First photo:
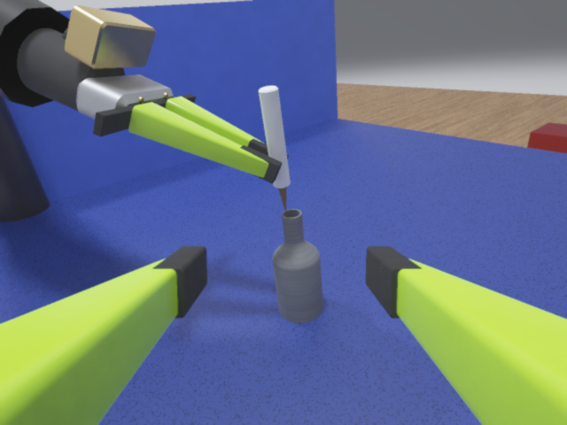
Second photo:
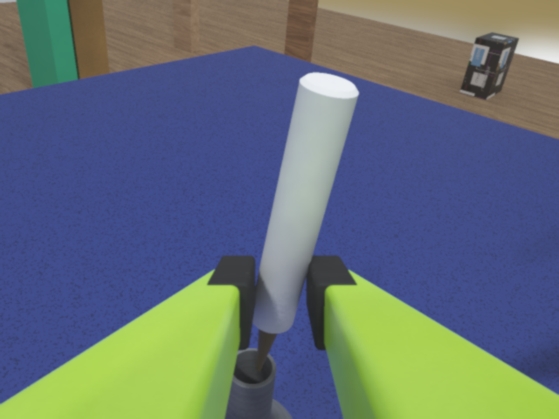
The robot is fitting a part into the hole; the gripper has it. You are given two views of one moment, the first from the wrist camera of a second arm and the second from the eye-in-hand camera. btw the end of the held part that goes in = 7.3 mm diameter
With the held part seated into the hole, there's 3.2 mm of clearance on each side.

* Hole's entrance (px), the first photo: (291,213)
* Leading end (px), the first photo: (285,210)
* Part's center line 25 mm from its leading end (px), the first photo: (281,182)
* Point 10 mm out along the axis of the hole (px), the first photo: (290,202)
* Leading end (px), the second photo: (258,369)
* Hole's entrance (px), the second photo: (251,366)
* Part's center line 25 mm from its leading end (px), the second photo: (272,314)
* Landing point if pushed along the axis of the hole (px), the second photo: (257,377)
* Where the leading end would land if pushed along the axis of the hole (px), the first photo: (286,214)
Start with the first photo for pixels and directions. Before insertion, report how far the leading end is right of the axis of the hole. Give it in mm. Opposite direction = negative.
-5
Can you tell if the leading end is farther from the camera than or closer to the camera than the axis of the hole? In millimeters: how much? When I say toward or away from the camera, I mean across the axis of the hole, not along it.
1 mm closer
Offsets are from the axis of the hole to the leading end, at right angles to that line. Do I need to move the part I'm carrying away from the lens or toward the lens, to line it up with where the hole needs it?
I need to move it away from the lens.
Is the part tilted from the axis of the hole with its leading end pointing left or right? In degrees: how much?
2° right
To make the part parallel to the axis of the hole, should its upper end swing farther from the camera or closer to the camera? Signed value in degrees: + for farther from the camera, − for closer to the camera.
5
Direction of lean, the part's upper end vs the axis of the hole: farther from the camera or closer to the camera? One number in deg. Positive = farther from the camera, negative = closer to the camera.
-5
